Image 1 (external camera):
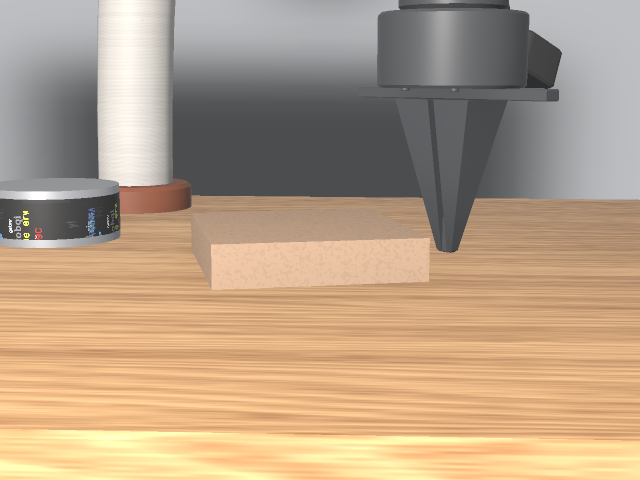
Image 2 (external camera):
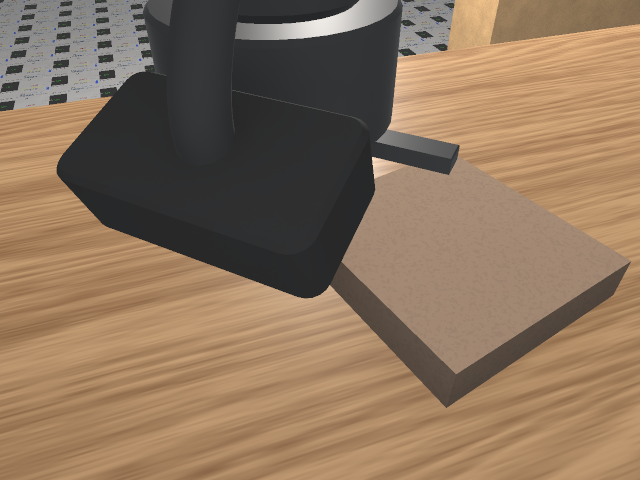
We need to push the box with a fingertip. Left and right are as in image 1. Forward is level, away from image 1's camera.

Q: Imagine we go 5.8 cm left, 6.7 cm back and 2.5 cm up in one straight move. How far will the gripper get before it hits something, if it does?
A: About 2.1 cm
